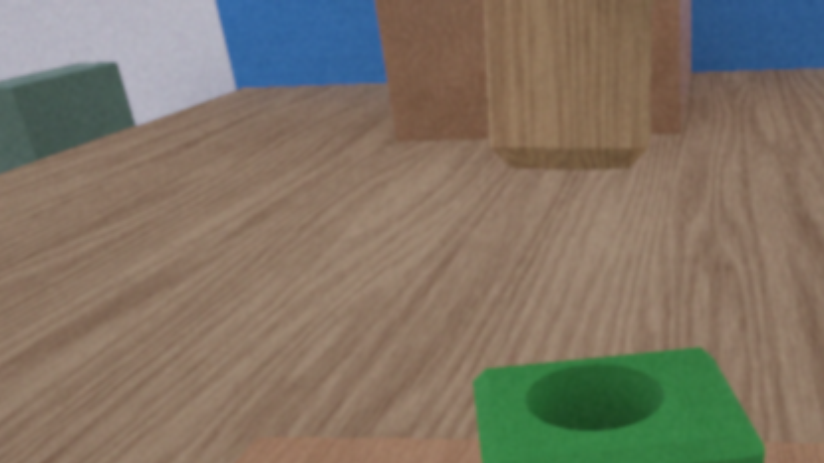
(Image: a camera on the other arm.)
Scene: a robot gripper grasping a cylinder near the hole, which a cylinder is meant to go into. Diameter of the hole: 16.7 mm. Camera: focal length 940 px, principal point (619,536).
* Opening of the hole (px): (594,395)
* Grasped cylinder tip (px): (570,167)
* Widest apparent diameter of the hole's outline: 139 px
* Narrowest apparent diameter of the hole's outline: 67 px
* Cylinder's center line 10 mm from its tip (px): (568,60)
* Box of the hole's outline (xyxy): [525, 364, 664, 431]
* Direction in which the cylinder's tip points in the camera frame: [-0.01, 0.92, 0.39]
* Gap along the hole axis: 26.3 mm
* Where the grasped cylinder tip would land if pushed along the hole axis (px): (582,393)
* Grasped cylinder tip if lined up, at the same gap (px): (585,169)
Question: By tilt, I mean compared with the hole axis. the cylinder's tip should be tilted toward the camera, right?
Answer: no
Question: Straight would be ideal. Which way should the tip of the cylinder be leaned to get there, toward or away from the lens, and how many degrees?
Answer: Away from the lens, 14°
